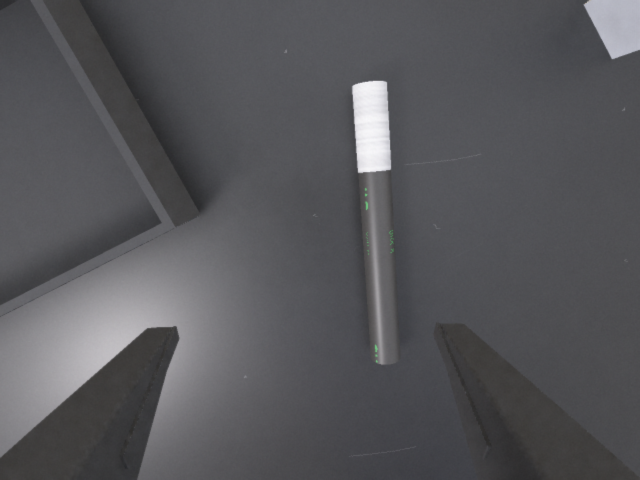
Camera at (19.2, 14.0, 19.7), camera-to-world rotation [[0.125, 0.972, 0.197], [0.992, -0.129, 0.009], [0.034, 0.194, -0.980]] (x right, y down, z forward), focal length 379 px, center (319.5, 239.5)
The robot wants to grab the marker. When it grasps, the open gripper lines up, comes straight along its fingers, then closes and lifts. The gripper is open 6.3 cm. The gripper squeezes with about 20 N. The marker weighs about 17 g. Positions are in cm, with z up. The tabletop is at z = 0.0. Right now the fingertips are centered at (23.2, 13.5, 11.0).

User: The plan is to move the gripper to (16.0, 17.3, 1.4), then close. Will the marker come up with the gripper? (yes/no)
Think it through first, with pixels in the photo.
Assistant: Open fingertips: (301, 82) and (438, 84)
Their height above the table: 1.4 cm
Way in: clear.
The fingers overlap it by 0.3 cm from their tips.
They meet a corner or a slope.
That's too steep for friction to hold.
Answer: no
